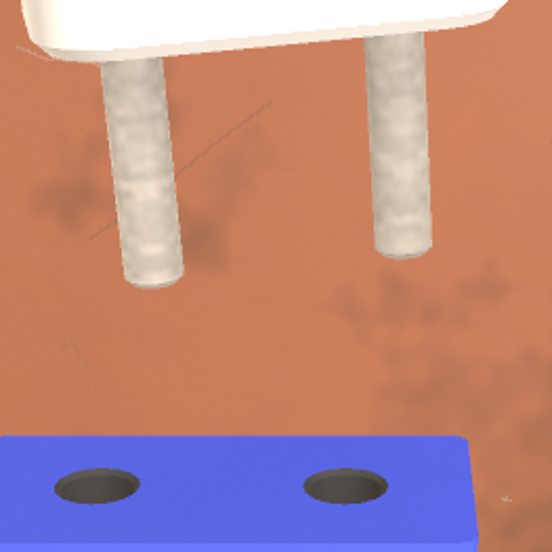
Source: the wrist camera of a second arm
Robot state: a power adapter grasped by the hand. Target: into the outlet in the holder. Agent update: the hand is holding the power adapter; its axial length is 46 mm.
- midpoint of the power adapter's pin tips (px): [280, 266]
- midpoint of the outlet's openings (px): [221, 485]
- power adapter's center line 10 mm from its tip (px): [270, 134]
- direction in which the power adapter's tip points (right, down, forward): [0.05, 0.89, 0.45]
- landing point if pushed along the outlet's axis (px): [285, 457]
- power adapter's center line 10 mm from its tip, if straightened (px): [277, 134]

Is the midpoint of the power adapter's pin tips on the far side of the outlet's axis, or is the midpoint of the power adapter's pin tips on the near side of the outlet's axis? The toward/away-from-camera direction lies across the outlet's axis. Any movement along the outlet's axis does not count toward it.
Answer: far side

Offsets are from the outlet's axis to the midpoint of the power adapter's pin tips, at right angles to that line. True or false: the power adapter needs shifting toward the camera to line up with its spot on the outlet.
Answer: True

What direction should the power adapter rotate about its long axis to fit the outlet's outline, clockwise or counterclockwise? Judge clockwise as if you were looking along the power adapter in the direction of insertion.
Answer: clockwise

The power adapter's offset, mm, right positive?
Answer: 5.0 mm

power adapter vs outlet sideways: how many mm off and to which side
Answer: 5.0 mm, right

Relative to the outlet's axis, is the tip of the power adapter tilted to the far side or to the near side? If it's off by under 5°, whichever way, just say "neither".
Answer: neither

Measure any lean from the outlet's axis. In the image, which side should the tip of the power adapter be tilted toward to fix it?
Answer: Left
